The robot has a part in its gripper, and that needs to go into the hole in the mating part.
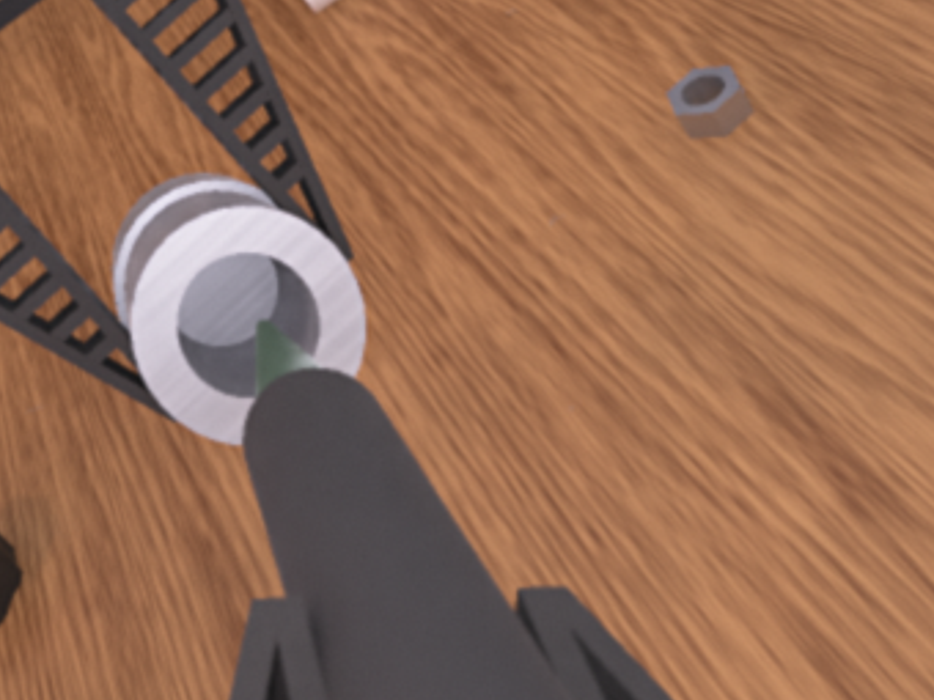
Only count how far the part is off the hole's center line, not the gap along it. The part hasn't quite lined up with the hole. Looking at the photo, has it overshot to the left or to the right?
It has overshot to the right.
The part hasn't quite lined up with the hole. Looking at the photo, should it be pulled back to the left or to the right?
It should be pulled back to the left.
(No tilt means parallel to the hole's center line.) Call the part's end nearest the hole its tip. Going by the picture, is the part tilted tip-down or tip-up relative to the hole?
tip-up
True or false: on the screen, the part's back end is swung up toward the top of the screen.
False
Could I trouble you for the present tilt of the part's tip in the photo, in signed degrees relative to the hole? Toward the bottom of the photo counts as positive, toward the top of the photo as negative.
-6°
